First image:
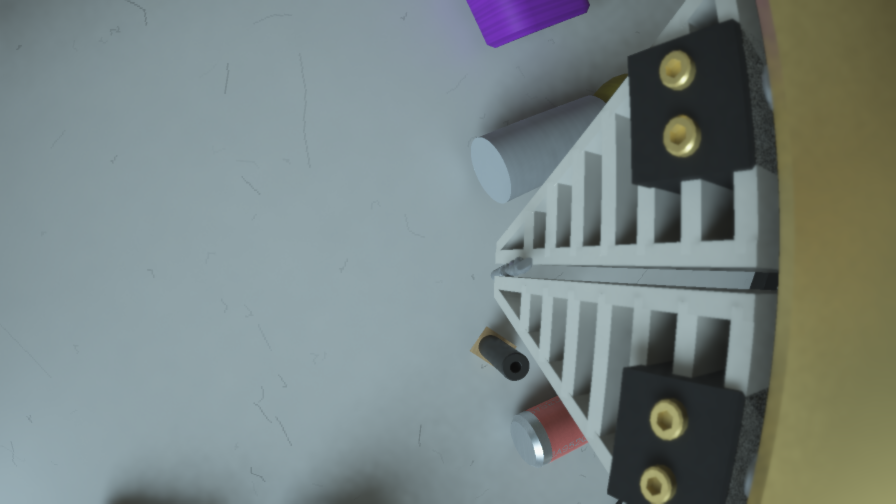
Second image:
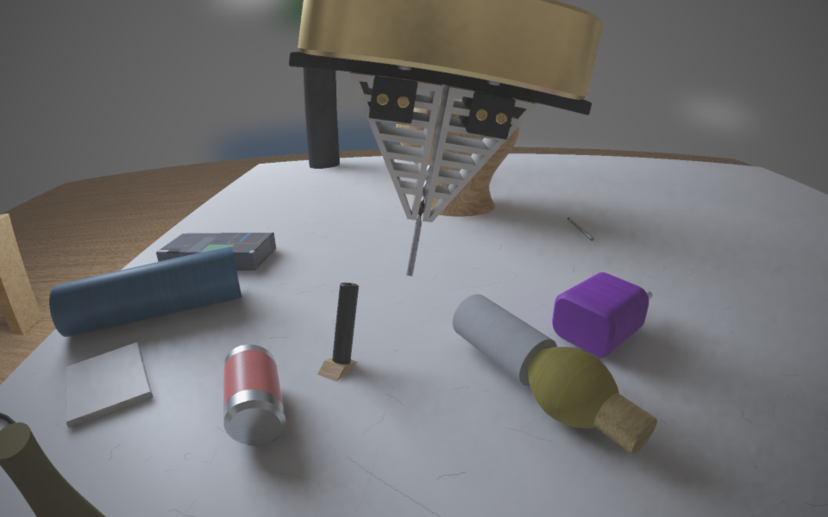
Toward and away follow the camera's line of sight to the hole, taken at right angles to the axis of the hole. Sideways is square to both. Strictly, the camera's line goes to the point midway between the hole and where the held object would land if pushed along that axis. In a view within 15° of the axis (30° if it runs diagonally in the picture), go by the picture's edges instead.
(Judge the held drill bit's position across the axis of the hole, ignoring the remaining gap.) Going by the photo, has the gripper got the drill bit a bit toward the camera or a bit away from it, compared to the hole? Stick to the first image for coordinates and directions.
A bit toward the camera, 18.5 mm.
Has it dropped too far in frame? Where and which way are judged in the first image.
No
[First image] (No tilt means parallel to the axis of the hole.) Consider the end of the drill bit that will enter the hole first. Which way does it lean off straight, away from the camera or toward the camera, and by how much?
Away from the camera, 8°
